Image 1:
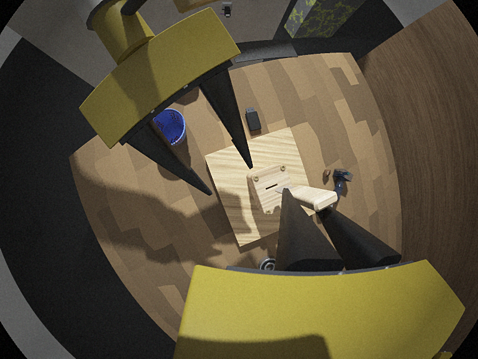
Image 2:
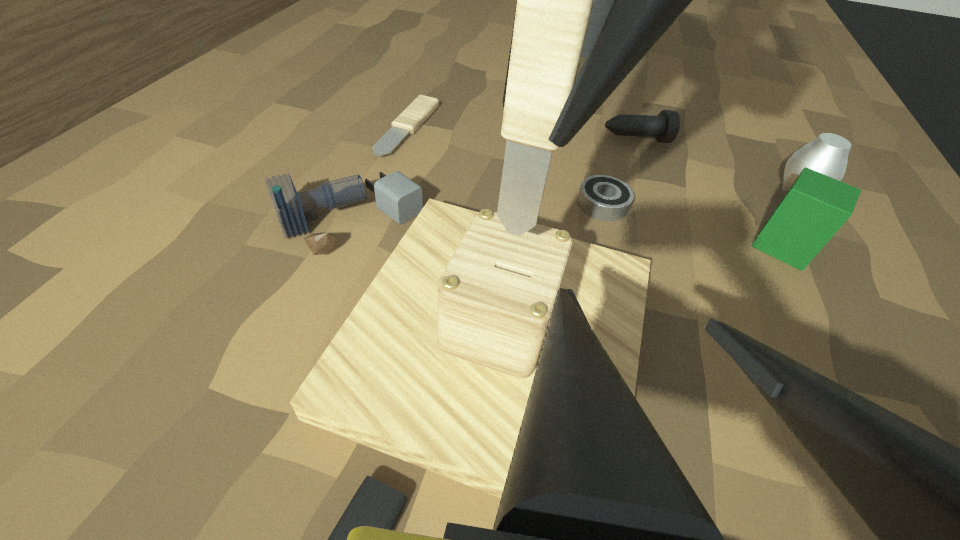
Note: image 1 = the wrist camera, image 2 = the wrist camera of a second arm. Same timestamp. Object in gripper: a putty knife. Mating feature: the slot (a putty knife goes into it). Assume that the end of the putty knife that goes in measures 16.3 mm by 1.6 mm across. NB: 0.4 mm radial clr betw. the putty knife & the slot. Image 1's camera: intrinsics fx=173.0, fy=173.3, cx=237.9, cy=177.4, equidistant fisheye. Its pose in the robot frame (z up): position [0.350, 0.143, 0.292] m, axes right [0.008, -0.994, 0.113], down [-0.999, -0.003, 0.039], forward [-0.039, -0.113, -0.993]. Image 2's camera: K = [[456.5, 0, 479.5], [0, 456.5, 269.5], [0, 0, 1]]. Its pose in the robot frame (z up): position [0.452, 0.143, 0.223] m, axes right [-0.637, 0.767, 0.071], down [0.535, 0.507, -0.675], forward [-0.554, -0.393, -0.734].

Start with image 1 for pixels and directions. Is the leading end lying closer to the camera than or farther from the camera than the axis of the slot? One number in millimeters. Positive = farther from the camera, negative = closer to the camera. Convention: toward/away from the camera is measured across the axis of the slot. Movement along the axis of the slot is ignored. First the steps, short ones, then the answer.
Image 1: leading end at (278, 187), slot at (271, 186)
Image 2: leading end at (513, 233), slot at (513, 269)
Let g be the gap along the axis, d the offset away from image 1's camera, and s the offset downward in image 1
s ≈ -1.4 mm
In image 1 it looks 8.7 mm out along the axis: 0.31 g + 0.95 d + 0.01 s = 8.7
In image 2 it looks 14.7 mm out along the axis: 0.69 g + 0.51 d + 0.51 s = 14.7
Solving: g = 20.5 mm, d = 2.5 mm
Answer: +2.5

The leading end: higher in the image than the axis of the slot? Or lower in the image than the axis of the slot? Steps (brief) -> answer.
Leading end at (278, 187), slot at (271, 186)
Gap along the axis ≈ 20.8 mm
Pushed straight in, it lands at (273, 186)
Its miss has a component of 1.1 px up in the image
Scale that way ≈ 0.76 px/mm
Offset = 1.1 / 0.76 = 1.4 mm
Answer: Higher

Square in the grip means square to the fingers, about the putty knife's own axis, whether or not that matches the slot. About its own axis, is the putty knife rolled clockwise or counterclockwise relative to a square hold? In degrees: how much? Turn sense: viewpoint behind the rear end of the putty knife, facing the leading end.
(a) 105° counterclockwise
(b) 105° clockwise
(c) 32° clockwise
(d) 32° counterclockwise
d

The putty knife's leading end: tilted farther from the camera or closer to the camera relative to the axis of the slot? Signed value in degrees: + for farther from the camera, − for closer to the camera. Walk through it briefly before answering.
If it were straight, the putty knife would be seen about 21° from end-on
It's seen about 20° from end-on
Its rear end leans 21 - 20 = 1° closer to the camera, so its leading end points farther from the camera
Answer: +1
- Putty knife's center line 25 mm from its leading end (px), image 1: (286, 190)
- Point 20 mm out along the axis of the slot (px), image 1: (276, 188)
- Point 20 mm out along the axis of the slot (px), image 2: (519, 237)
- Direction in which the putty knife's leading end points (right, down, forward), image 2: [-0.08, 0.67, 0.73]
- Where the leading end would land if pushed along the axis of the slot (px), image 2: (508, 267)
